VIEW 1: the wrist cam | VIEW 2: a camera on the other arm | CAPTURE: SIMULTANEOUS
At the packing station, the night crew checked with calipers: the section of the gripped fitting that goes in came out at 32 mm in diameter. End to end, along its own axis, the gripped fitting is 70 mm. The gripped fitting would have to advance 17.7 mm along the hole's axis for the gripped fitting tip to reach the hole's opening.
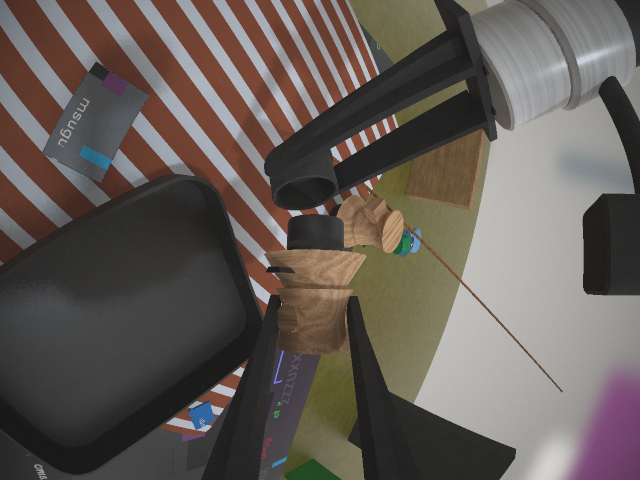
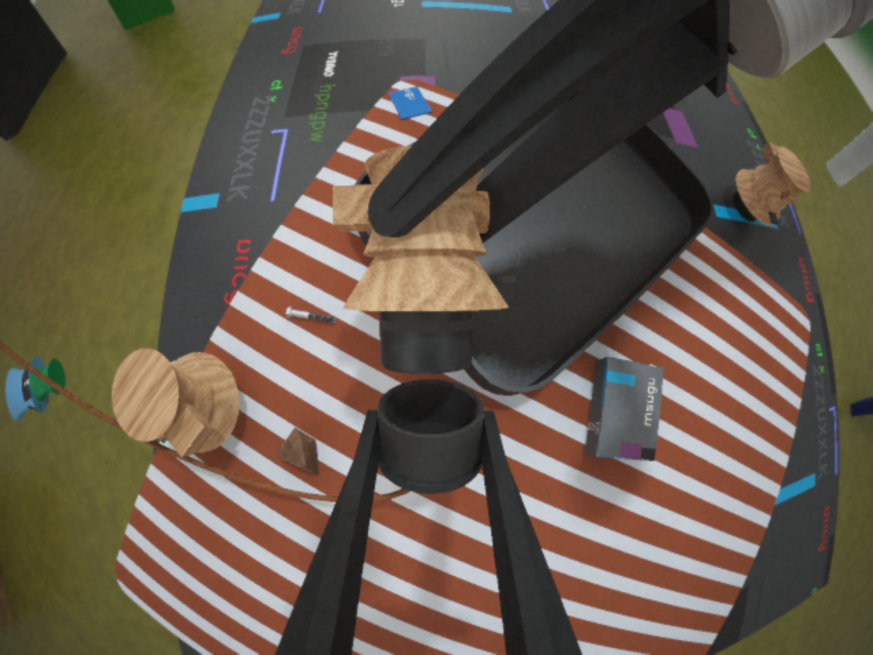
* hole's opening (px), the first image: [305, 195]
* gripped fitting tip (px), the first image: [315, 221]
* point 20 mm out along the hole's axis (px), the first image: [312, 225]
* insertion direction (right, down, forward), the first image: [-0.20, -0.92, 0.34]
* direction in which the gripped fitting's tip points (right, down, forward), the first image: [0.02, -0.98, 0.17]
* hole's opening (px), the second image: [430, 404]
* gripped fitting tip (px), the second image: [425, 364]
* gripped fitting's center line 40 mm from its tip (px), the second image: [425, 249]
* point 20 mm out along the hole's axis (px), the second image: [431, 356]
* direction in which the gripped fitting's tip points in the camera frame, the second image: [0.01, 1.00, 0.10]
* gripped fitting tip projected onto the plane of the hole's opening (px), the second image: [425, 407]
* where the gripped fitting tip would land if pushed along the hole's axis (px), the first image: [310, 194]
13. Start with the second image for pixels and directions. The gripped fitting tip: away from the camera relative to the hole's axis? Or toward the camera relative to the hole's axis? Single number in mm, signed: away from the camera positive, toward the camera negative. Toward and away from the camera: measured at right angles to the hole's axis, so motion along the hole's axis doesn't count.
-1.9
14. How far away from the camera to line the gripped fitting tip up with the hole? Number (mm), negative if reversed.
1.9
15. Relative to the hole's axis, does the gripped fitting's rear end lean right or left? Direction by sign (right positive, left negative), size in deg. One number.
-0.9
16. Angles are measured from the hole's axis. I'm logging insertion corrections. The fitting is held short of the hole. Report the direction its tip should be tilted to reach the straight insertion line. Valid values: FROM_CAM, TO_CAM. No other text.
FROM_CAM
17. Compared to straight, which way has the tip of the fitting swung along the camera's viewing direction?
Toward the camera
